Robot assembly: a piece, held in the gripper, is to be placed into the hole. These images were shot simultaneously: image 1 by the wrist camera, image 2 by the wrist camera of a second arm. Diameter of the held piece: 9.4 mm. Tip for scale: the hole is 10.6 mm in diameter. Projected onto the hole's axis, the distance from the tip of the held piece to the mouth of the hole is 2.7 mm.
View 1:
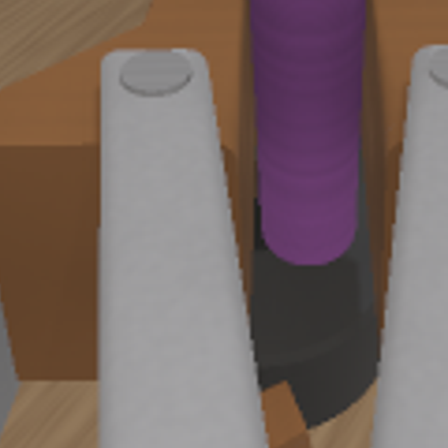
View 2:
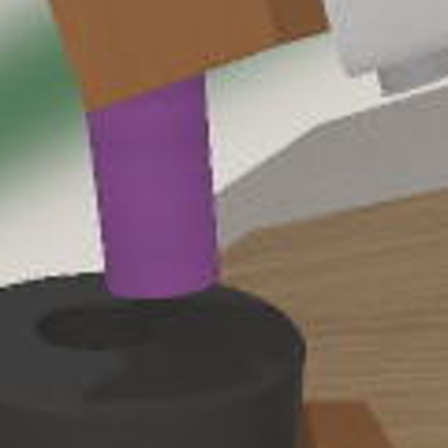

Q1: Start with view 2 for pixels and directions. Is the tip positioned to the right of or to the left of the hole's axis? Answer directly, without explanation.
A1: right
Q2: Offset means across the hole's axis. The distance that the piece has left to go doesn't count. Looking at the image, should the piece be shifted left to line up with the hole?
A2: Yes
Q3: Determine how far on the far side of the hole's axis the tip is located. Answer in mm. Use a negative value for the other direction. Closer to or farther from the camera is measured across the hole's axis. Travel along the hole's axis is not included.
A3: 3.3
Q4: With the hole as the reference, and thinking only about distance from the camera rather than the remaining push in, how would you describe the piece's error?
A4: Further from the camera than the target
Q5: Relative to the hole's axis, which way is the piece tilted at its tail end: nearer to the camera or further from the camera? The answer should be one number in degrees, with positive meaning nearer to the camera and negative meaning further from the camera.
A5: -3
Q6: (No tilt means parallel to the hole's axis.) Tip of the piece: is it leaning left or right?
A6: Right.
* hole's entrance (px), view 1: x=259, y=204
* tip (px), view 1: x=308, y=225
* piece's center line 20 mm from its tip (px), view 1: x=308, y=98
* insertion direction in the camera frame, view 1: [0.01, 0.57, 0.82]
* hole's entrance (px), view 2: x=97, y=326
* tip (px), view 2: x=163, y=281
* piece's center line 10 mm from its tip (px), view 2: x=151, y=157
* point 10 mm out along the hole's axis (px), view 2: x=97, y=203
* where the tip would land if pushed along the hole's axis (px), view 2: x=162, y=312
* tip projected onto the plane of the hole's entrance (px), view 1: x=308, y=237
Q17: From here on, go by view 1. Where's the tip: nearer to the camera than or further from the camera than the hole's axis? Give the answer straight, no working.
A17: nearer
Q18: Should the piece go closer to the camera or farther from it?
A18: Farther
